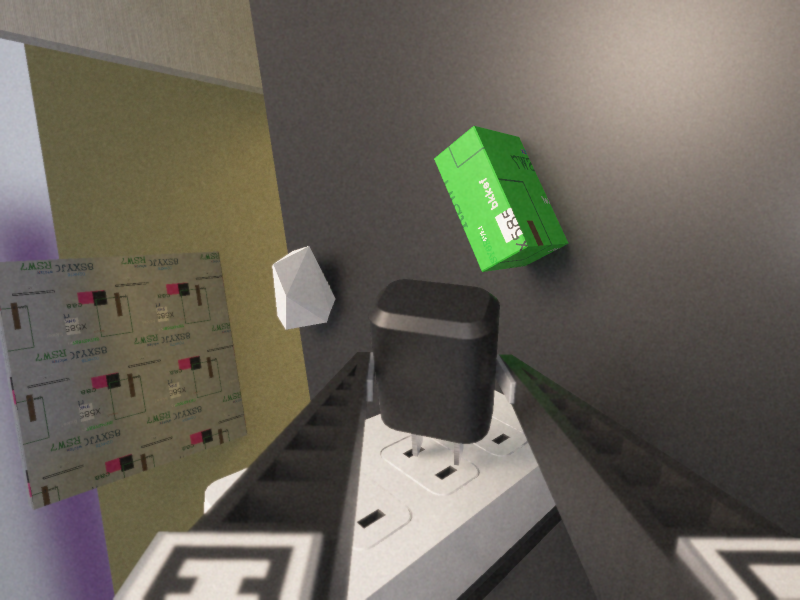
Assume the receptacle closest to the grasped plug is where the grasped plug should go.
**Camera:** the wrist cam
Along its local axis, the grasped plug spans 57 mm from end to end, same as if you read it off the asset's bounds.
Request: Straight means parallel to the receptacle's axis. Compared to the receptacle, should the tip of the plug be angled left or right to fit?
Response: Left.
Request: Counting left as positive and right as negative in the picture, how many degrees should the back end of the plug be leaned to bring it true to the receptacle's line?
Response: -8°
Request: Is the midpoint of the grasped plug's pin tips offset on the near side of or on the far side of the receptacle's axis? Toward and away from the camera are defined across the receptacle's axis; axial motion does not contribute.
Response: far side
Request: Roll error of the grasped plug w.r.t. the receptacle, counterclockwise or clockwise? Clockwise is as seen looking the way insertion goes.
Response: counterclockwise
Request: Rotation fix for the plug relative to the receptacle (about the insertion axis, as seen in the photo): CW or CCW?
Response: CW
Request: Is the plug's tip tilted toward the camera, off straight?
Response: No.
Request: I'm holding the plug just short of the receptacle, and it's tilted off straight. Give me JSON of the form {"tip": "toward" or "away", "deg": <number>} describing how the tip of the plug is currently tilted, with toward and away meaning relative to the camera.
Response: {"tip": "away", "deg": 20}
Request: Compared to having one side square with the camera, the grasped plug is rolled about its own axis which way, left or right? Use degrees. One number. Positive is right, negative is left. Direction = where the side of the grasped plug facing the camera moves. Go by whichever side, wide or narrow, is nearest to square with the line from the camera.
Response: -15
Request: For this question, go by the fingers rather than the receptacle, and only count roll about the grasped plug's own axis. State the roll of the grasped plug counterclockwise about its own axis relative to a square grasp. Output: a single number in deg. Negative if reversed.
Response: -18
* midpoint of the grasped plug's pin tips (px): [438, 453]
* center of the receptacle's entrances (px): [429, 461]
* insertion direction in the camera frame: [-0.14, 0.95, 0.28]
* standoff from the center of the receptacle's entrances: 1.8 mm
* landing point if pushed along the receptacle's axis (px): [437, 458]
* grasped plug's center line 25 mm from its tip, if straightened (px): [452, 378]
